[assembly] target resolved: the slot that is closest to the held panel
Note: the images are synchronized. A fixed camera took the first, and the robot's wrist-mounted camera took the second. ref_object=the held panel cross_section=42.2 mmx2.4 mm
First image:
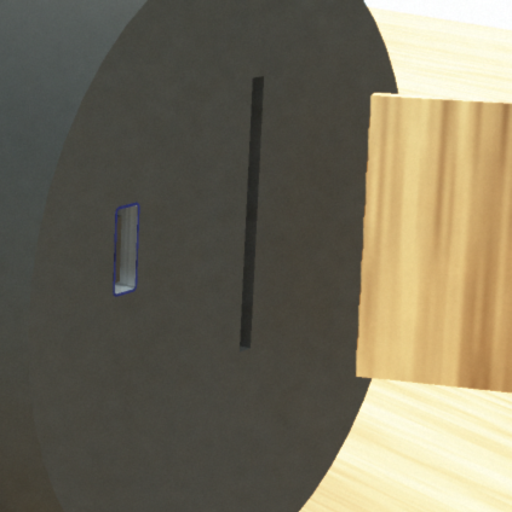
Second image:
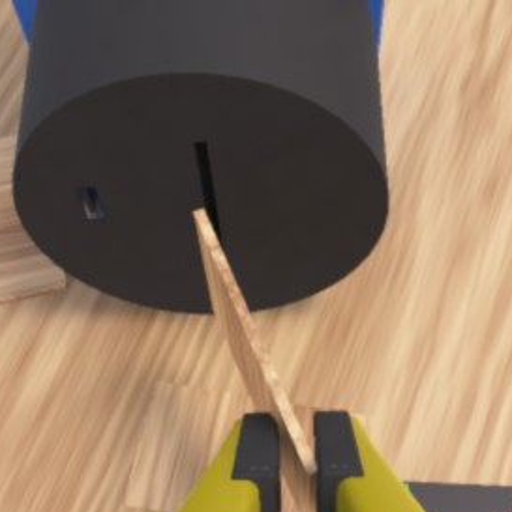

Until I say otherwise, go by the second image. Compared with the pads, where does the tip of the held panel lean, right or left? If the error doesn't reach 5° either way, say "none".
left
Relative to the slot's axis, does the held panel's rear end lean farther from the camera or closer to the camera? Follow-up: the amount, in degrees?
closer, 3°
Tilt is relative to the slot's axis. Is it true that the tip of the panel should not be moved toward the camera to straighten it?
No
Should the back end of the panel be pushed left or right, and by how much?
Left, 20°
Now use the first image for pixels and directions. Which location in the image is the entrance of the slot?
[251, 216]
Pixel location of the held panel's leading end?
[364, 236]
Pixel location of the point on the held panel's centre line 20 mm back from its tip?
[503, 248]
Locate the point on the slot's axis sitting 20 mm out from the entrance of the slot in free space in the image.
[365, 236]
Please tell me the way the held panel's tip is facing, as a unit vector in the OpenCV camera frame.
[-0.94, -0.09, 0.34]
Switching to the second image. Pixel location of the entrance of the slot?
[209, 200]
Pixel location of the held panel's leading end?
[208, 263]
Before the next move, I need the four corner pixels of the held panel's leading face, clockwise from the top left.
[193, 211], [202, 208], [220, 306], [212, 308]
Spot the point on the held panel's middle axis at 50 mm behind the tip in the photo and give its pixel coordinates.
[279, 429]
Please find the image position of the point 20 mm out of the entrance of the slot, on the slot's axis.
[208, 263]
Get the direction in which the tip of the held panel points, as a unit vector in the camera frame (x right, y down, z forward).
[-0.36, -0.86, 0.36]
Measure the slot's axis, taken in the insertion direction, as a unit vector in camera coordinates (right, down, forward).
[-0.01, -0.93, 0.37]
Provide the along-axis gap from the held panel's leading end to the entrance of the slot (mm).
19.8 mm
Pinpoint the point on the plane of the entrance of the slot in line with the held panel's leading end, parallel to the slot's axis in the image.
[209, 200]
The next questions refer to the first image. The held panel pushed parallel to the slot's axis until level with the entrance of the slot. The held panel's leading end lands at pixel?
[251, 216]
